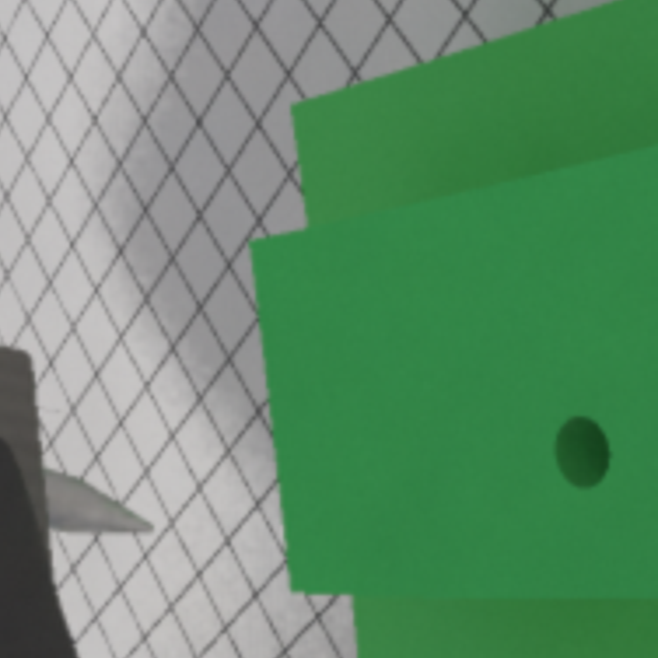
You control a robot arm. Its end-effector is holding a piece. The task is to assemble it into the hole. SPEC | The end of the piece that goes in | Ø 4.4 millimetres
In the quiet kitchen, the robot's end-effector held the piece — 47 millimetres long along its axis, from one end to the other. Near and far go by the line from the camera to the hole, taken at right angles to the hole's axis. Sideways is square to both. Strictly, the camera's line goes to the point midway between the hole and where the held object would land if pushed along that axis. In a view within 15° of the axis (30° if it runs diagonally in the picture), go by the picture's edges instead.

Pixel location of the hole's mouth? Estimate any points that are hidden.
(582, 452)
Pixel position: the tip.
(153, 529)
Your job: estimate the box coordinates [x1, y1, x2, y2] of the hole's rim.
[555, 416, 610, 488]
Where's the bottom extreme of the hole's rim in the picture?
(589, 488)
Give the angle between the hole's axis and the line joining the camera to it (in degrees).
41.9 deg
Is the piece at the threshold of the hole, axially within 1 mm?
no
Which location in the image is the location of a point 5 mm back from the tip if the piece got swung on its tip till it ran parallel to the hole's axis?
(98, 539)
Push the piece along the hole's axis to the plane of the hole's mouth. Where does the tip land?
(518, 450)
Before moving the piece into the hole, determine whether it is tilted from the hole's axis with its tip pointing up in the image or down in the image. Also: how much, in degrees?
down, 26.8 deg
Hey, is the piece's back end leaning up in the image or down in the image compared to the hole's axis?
up
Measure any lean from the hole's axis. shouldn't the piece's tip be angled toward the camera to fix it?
no
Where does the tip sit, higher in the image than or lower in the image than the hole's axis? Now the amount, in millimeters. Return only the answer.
higher, 1.5 mm
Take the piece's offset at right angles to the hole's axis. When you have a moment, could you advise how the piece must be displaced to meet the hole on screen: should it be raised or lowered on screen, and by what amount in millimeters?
Lowered, 1.5 mm
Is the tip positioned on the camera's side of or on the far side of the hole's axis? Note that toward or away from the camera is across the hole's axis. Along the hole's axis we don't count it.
far side
